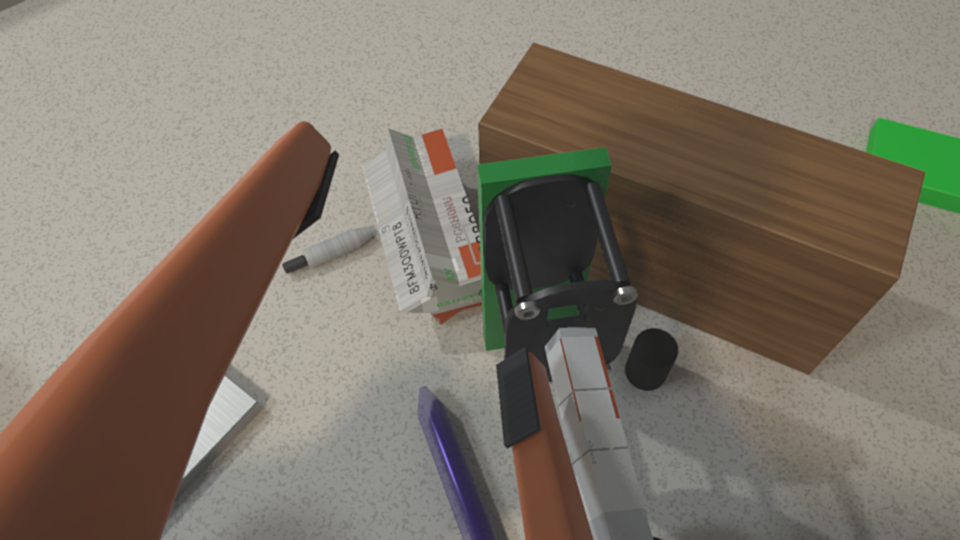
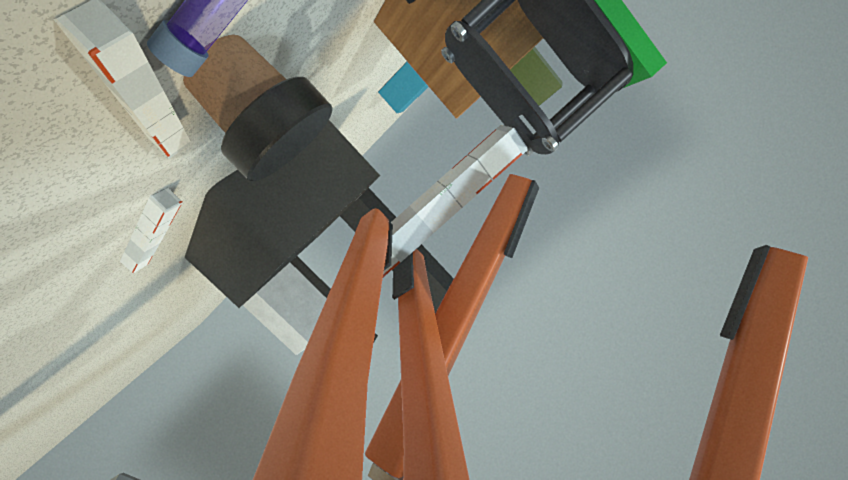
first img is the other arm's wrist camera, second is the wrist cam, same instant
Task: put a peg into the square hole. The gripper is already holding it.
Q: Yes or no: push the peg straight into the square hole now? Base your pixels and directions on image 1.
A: No. Roll the peg 17 degrees counterclockwise, as seen from its back end. Move the peg 1 mm right and 1 mm closer to the camera. Then guide it straight in.
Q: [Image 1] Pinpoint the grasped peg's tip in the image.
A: (569, 335)
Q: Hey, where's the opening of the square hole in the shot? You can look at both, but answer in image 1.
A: (567, 315)
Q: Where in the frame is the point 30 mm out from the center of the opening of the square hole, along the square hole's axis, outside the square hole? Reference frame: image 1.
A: (592, 415)
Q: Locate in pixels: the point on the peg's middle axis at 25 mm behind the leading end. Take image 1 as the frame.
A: (590, 420)
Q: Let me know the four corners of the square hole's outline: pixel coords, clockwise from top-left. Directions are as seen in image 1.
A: (548, 309), (589, 302), (585, 321), (546, 327)
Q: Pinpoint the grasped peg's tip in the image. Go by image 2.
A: (514, 136)
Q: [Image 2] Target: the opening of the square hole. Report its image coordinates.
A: (526, 128)
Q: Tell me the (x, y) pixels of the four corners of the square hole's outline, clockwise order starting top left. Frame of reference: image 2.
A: (513, 119), (522, 114), (540, 137), (530, 140)
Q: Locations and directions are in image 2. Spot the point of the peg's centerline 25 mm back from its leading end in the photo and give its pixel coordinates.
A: (467, 178)
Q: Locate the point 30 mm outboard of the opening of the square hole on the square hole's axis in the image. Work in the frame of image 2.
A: (470, 179)
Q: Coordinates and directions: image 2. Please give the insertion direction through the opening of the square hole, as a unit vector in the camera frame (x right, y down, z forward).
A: [0.74, -0.68, -0.04]
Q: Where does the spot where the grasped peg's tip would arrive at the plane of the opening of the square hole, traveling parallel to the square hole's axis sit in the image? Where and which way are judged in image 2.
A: (525, 126)
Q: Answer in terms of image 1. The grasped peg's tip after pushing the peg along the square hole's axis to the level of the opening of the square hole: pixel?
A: (564, 317)
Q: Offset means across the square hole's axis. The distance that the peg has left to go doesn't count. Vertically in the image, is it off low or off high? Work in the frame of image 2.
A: High
